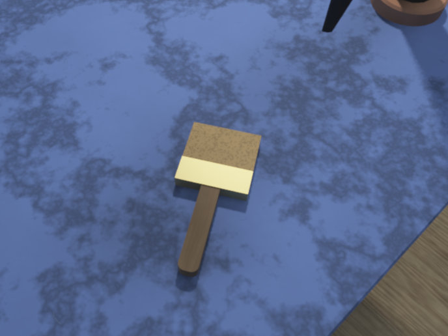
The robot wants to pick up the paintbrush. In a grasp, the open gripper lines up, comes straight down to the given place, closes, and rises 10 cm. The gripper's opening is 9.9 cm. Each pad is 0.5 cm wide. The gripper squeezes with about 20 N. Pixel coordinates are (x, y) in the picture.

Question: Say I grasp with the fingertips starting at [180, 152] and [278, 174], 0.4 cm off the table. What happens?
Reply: It's held firmly, and lifts cleanly.
